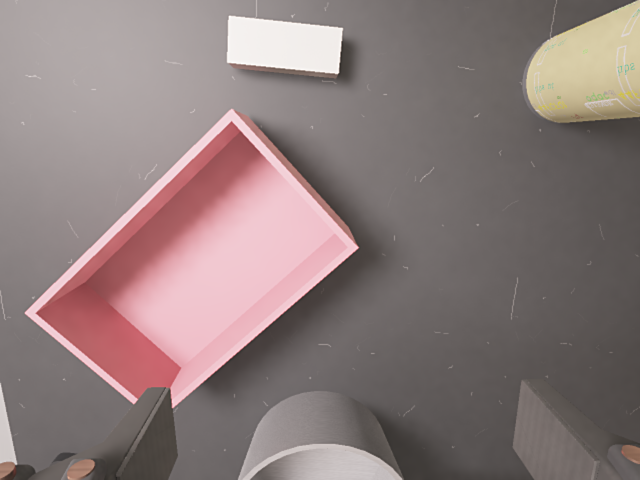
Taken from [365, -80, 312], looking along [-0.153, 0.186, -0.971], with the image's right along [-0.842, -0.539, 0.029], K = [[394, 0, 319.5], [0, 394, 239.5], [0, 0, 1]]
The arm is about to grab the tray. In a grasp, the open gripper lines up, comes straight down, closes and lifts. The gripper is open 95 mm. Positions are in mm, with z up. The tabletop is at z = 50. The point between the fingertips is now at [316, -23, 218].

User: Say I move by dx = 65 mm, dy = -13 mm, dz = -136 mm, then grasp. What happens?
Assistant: A finger hits the tray on the way in.

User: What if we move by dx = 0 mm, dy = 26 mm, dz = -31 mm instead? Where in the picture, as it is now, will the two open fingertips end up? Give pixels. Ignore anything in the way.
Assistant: [169, 415] and [429, 409]
